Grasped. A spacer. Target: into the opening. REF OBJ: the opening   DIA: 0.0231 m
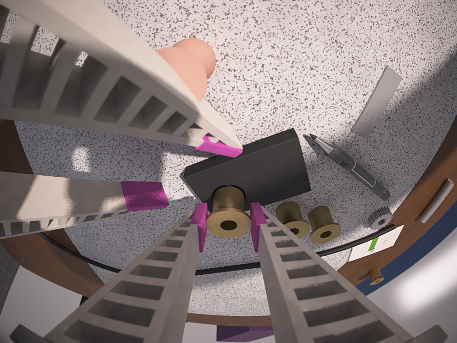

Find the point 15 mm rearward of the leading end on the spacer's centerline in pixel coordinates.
(228, 215)

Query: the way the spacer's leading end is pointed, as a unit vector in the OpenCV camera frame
[0.00, -0.63, 0.78]

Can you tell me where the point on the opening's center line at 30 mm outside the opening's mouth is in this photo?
(228, 233)

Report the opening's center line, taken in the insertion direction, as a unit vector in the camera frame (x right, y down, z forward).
[0.00, -0.63, 0.78]

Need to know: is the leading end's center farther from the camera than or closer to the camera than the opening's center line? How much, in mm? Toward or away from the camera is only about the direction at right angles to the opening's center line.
0.8 mm closer

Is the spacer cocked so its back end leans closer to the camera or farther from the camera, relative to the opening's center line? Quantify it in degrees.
0°

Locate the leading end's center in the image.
(228, 197)

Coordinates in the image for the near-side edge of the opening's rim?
(228, 184)

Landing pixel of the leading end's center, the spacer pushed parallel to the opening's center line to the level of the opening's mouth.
(228, 196)

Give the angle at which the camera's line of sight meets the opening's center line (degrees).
46

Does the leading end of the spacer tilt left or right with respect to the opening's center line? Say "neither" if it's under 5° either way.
neither

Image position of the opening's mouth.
(228, 197)
